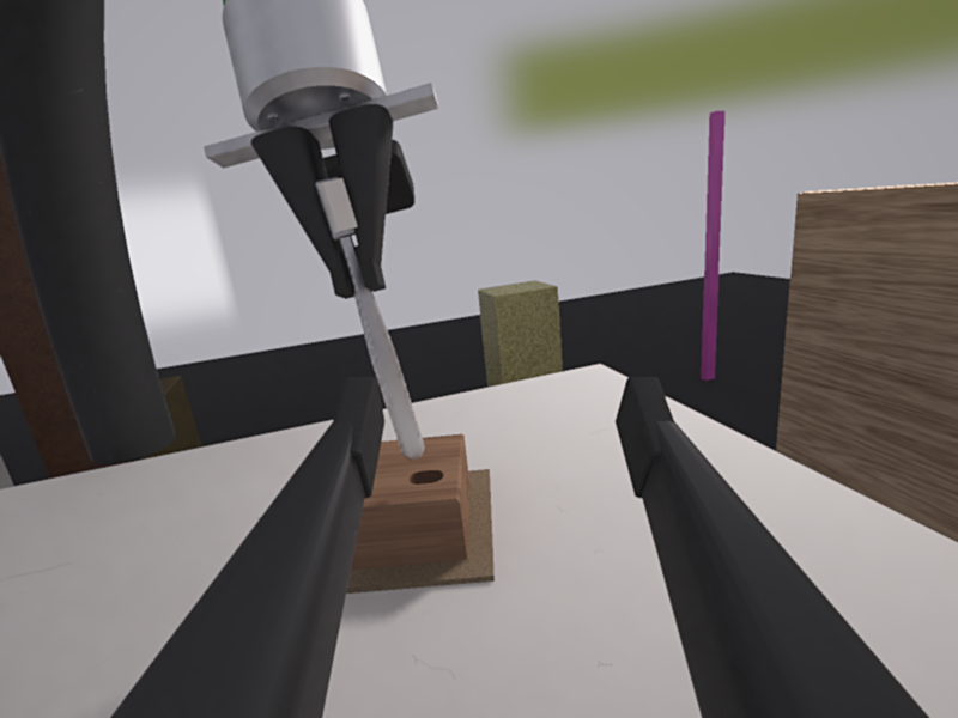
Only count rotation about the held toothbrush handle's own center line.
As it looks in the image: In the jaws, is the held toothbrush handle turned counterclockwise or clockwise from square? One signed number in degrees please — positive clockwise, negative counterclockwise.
-26
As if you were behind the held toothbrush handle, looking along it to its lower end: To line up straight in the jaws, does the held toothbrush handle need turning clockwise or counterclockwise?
clockwise
